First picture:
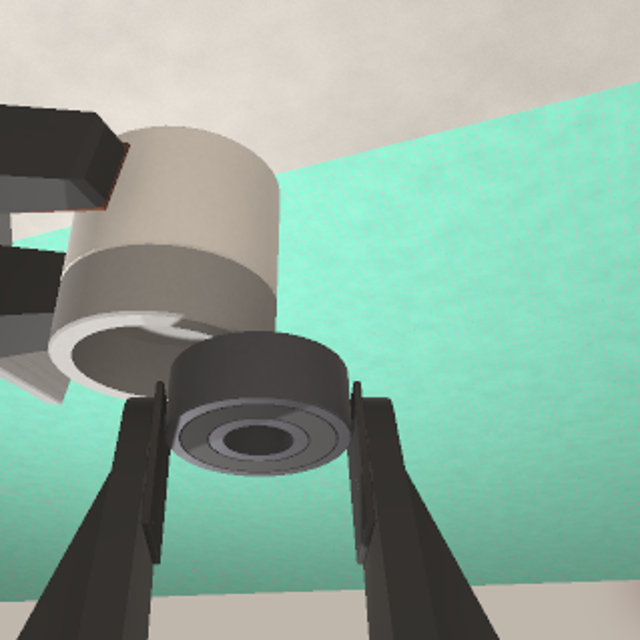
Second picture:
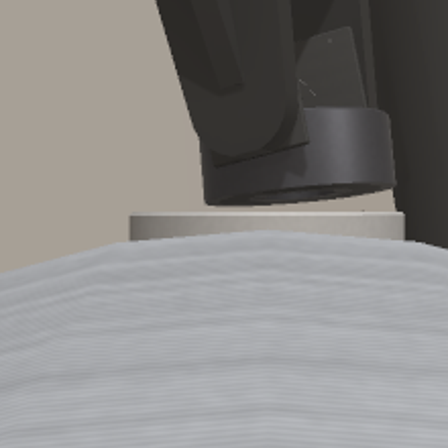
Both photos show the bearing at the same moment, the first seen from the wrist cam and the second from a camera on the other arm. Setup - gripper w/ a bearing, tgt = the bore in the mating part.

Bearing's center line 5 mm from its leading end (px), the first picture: (258, 411)
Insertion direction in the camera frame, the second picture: [0.00, 1.00, -0.01]

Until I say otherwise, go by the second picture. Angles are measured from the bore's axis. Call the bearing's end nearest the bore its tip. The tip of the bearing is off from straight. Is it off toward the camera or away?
toward

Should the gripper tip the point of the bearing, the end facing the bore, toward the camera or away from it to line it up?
Away from it
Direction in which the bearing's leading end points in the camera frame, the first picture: [0.00, -0.81, 0.59]
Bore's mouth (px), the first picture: (162, 366)
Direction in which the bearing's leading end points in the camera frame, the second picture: [0.09, 0.99, -0.08]
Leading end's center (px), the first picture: (258, 379)
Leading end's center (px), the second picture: (300, 195)
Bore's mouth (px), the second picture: (267, 211)

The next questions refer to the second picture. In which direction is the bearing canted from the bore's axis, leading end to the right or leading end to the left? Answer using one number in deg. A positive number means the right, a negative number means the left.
5

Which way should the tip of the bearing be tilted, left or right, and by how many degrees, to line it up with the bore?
Left, 5 degrees
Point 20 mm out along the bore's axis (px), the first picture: (146, 506)
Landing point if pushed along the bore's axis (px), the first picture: (259, 365)

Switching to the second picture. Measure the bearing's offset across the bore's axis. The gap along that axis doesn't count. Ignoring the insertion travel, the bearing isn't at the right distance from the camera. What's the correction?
Bring it closer to the camera.

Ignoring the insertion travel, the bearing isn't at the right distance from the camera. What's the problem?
It's too far from the camera.
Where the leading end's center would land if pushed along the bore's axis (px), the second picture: (300, 211)

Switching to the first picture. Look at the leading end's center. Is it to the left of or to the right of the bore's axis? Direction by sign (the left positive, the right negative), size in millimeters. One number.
-13.8
